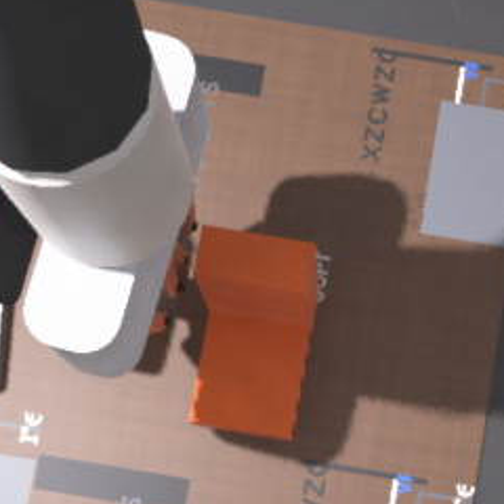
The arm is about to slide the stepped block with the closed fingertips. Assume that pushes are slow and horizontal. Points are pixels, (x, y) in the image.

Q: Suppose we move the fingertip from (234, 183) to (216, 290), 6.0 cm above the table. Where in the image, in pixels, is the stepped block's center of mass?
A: (257, 309)

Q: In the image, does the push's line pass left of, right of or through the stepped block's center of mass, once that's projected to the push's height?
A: Left of it

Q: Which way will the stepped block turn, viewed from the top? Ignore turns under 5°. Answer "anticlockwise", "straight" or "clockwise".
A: anticlockwise
